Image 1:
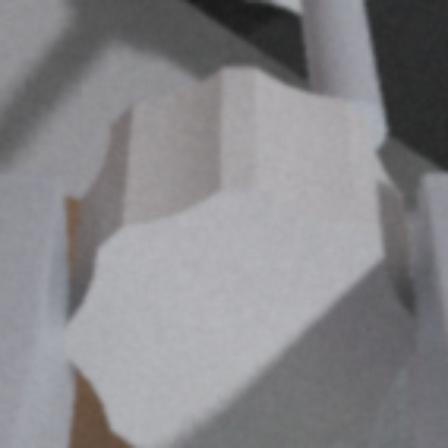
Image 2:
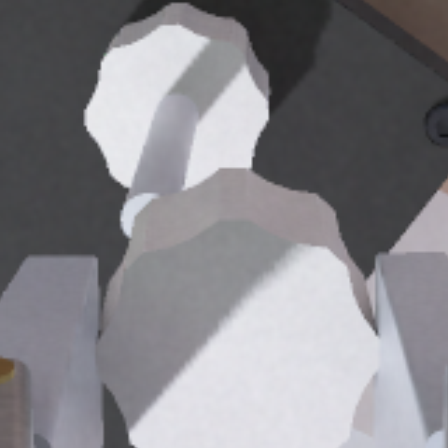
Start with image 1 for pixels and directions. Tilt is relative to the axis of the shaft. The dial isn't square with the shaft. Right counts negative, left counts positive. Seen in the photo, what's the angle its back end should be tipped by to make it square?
-2°

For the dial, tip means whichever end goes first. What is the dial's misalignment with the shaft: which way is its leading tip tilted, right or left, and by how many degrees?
Right, 2 degrees

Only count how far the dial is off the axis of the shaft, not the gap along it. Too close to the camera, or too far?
Too close.

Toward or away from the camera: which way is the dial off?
Toward the camera

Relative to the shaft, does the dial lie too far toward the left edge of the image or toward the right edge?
It lies too far toward the left edge.

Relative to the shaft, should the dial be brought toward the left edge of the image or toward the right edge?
It should be brought toward the right edge.

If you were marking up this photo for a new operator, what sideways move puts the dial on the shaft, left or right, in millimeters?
Right, 9.7 mm
